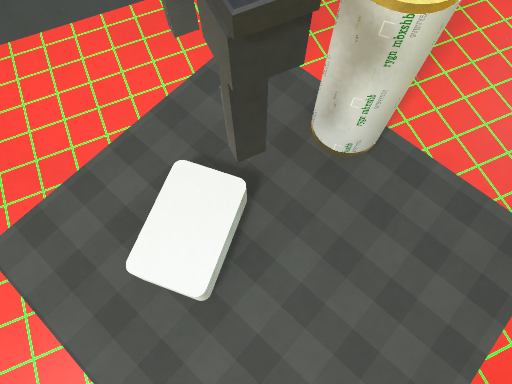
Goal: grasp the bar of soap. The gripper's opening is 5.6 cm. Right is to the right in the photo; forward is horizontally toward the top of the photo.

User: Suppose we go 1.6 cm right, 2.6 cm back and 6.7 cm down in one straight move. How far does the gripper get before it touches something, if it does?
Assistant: All the way
